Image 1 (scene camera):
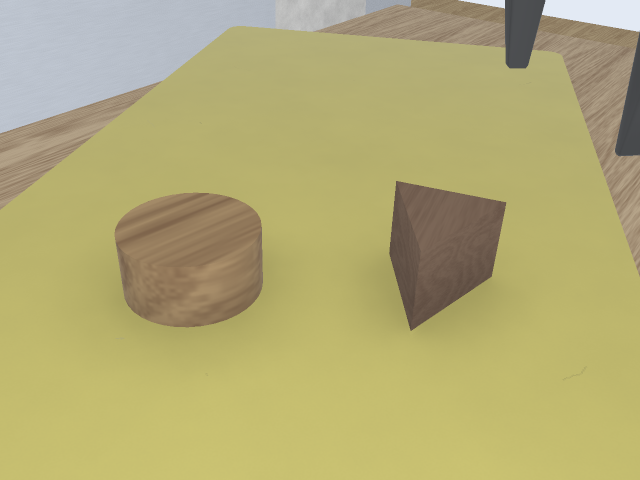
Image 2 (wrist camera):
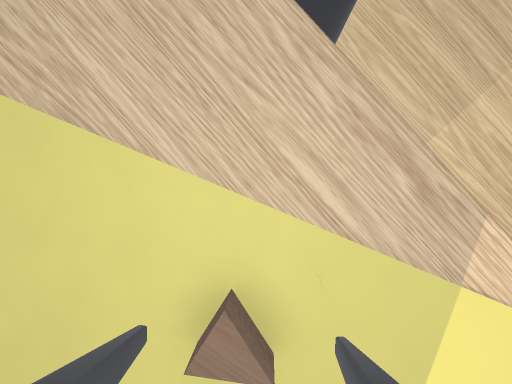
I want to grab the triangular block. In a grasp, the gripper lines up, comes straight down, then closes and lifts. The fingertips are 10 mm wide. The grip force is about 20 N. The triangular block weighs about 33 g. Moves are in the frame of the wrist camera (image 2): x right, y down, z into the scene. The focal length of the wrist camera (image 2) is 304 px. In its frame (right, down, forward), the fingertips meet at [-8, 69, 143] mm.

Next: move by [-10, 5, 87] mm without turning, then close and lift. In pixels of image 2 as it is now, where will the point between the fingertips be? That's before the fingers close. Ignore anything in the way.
[233, 289]

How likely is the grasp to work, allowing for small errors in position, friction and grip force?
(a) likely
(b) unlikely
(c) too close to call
c
